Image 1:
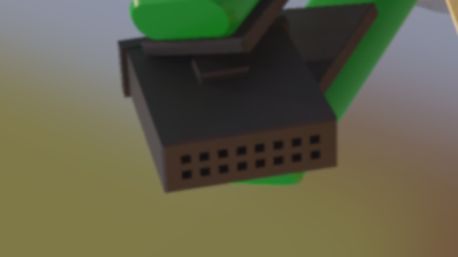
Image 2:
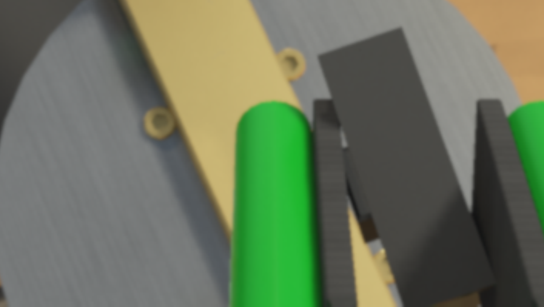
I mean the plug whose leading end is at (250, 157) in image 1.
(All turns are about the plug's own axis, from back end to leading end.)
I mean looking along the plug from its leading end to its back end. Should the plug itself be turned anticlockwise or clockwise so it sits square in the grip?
Anticlockwise
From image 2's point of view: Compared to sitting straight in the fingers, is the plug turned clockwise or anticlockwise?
Anticlockwise
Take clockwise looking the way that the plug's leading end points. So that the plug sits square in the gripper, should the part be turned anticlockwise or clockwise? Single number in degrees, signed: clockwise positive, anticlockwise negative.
18
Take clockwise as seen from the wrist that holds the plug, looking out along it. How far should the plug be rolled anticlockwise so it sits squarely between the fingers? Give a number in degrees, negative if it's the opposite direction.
-18
